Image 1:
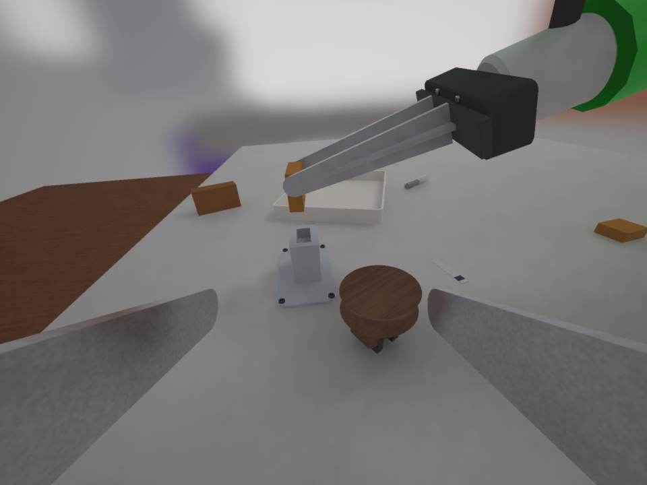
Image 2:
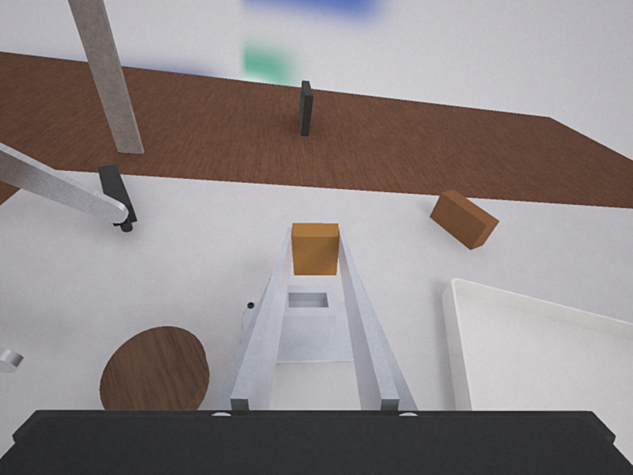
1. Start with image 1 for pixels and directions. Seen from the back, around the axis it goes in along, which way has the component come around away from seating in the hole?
Clockwise
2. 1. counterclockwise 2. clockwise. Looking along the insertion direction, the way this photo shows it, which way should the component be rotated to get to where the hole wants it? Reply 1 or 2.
1
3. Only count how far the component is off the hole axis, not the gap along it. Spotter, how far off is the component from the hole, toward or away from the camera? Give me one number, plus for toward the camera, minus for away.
-1 mm
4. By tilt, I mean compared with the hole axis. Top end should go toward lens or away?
away
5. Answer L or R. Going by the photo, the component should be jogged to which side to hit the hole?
R
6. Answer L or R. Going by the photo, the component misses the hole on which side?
L
